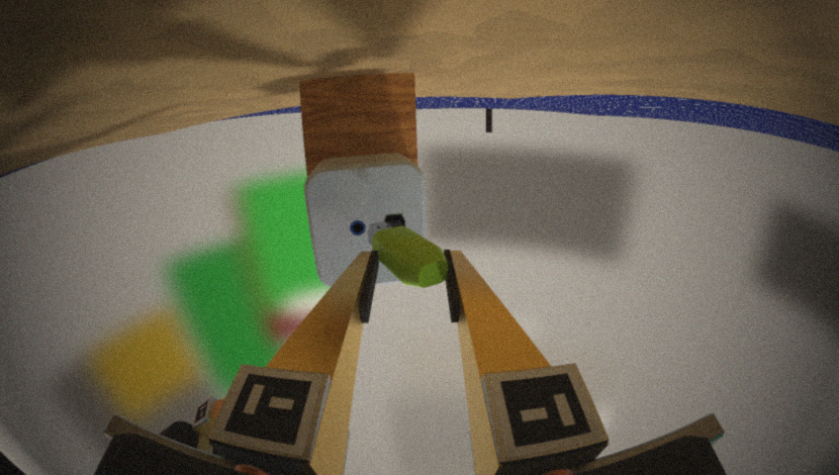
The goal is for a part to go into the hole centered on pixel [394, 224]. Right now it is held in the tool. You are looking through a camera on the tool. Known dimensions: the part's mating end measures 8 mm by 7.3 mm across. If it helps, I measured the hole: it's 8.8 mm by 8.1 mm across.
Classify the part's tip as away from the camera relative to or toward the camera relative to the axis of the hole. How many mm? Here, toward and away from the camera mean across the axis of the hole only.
Toward, 2.4 mm
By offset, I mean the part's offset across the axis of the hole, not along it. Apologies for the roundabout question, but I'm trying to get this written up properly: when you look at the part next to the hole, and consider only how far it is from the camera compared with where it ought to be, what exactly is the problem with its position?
It's too close to the camera
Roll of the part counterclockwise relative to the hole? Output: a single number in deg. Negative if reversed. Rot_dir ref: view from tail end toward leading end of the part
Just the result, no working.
-2.4
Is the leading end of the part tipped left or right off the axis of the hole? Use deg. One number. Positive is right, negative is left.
-18.6
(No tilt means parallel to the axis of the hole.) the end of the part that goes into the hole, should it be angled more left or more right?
right
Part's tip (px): (377, 231)
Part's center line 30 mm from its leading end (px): (416, 261)
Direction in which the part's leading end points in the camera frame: [-0.51, -0.32, 0.80]
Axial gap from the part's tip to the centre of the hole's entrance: 8.9 mm
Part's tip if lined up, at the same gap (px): (397, 231)
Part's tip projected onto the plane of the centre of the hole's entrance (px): (375, 224)
